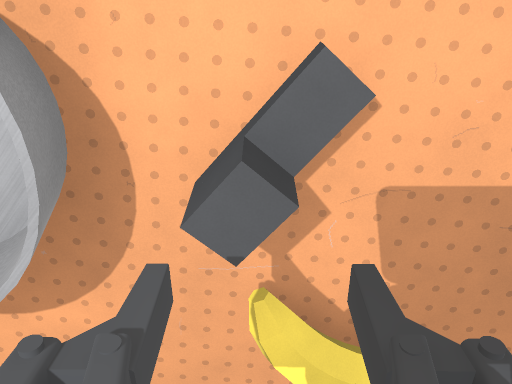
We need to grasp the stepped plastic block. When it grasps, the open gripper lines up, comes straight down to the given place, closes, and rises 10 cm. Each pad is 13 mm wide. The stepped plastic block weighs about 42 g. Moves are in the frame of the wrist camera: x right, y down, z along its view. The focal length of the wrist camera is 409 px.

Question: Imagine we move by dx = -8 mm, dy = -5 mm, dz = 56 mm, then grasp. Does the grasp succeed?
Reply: No.

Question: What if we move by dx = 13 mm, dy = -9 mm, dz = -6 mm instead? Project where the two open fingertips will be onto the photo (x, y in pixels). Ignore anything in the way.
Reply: (219, 252) and (408, 253)

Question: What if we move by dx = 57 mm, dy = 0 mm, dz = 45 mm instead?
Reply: (348, 256) and (475, 256)

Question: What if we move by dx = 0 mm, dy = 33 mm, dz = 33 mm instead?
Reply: (190, 356) and (327, 357)

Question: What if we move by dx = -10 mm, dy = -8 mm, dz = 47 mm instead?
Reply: (170, 233) and (294, 234)

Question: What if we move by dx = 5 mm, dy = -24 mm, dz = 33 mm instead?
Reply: (205, 193) and (342, 193)

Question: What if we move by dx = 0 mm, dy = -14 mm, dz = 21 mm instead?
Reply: (184, 224) and (334, 224)
